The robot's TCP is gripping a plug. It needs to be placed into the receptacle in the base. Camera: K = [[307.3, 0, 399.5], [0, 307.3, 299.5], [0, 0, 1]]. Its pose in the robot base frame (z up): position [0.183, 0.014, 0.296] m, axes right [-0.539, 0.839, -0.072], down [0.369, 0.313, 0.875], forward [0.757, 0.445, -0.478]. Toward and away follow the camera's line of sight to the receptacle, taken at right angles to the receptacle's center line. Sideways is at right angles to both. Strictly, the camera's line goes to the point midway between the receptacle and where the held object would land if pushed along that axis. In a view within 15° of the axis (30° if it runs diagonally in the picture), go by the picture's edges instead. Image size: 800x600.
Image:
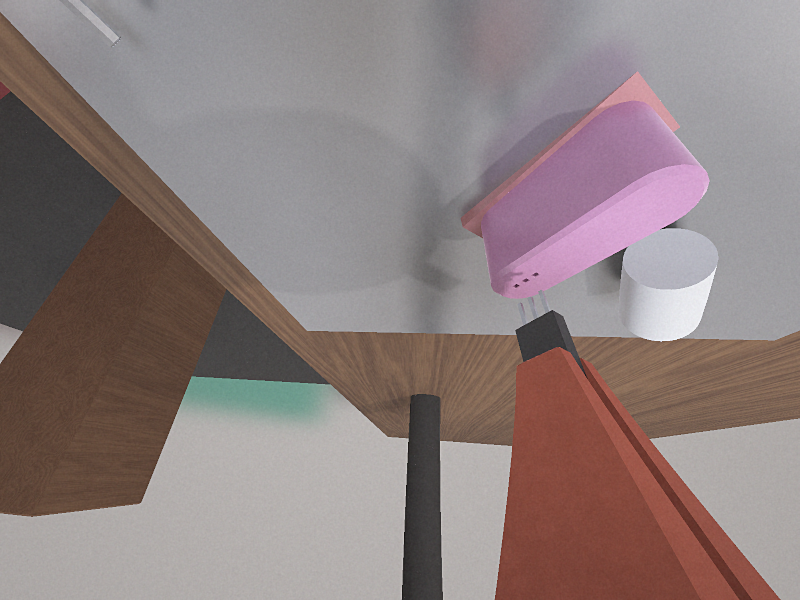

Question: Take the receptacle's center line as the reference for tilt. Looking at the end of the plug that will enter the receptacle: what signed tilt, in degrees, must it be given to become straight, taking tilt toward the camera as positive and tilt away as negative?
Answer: 4.8°

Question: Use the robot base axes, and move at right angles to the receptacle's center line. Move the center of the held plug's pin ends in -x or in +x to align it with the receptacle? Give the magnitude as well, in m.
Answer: +x, 0.0012 m

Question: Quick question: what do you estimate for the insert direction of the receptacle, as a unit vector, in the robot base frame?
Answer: [0.09, 0.00, -1.00]

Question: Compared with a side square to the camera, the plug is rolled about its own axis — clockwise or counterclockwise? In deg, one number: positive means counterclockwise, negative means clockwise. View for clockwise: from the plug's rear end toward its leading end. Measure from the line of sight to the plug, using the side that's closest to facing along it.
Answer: 27.0

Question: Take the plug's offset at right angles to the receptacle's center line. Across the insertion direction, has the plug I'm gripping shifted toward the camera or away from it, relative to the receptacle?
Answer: It has shifted toward the camera.

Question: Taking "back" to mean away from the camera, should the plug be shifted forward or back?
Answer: back

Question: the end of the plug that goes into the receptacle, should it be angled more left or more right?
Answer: right

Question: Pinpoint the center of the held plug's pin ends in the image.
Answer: (530, 297)

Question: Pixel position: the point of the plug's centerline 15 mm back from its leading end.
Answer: (544, 343)

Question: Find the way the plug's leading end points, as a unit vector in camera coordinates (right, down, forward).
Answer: [0.01, -0.78, 0.62]

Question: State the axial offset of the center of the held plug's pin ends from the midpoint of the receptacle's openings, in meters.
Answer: 0.0074 m

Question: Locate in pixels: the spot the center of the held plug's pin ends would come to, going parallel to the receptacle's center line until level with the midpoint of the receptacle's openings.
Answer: (524, 276)
